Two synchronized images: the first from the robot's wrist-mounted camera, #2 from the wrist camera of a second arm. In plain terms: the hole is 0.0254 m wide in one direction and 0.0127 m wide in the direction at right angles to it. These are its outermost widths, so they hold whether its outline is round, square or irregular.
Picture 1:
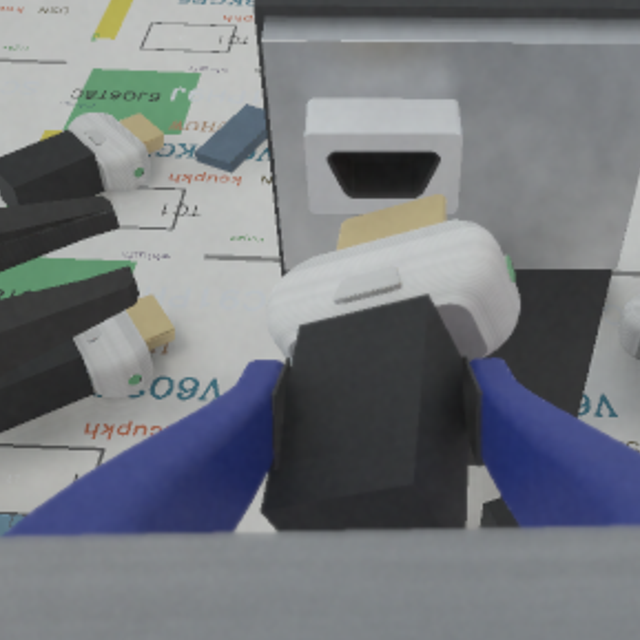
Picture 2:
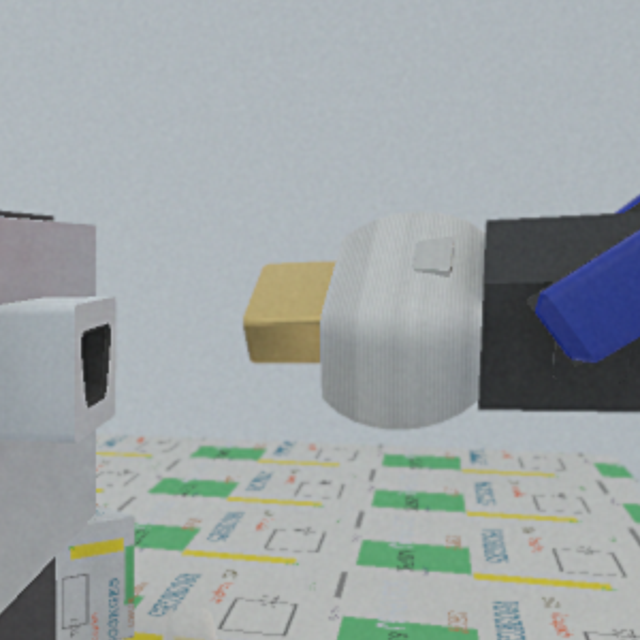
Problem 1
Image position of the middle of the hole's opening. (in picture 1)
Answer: (383,175)
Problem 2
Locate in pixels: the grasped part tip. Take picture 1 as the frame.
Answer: (401,225)
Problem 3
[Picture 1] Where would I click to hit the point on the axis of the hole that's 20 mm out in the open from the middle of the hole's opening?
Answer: (384,229)
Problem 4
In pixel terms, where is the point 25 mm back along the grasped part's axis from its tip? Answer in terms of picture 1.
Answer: (392,305)
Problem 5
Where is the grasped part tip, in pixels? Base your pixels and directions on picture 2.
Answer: (255,317)
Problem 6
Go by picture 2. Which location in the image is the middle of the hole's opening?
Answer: (96,365)
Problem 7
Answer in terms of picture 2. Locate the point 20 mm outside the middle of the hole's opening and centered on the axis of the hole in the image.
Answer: (203,366)
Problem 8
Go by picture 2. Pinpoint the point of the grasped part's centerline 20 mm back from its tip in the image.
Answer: (371,315)
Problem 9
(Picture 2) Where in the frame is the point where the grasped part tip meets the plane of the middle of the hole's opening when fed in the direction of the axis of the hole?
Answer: (100,318)
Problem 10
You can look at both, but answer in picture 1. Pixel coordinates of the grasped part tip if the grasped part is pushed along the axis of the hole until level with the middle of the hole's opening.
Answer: (398,146)
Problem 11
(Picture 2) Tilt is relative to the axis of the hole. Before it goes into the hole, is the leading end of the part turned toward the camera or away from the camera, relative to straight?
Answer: away
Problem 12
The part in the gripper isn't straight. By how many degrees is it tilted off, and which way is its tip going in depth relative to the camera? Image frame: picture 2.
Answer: 6°, tip away from the camera
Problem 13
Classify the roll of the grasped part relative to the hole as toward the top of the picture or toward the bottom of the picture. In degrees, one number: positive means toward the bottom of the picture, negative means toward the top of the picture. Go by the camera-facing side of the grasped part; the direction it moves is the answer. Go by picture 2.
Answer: +23
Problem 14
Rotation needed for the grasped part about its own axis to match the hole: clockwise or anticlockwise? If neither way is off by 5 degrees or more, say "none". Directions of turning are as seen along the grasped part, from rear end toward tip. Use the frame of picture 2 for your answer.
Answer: clockwise
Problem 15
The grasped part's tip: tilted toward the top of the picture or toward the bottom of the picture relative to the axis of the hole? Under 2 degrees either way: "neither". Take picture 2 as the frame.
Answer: neither
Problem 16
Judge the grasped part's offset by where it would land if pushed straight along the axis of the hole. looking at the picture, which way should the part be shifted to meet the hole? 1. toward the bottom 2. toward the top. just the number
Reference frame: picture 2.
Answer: 1
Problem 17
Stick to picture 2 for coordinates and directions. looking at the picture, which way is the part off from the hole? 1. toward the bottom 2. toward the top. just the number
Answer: 2
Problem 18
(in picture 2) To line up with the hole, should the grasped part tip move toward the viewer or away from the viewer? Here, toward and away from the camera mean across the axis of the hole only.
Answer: toward
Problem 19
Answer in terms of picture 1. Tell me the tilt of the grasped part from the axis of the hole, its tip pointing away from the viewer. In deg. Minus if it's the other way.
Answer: +1
